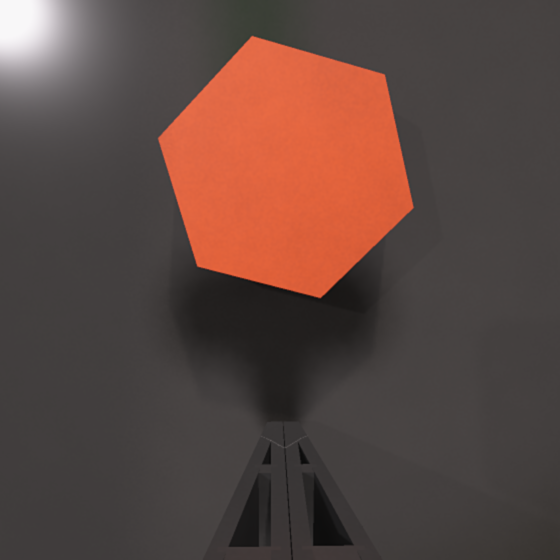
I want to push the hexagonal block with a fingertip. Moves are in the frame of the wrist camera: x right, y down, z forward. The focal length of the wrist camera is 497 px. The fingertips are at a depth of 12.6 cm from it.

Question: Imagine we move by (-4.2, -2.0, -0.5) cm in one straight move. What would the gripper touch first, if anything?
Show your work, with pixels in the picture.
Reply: Path of the gripper's tip: (282, 446) to (111, 369)
Height above the table: 0.8 cm to 0.8 cm
Nothing is in the way.
Answer: Nothing
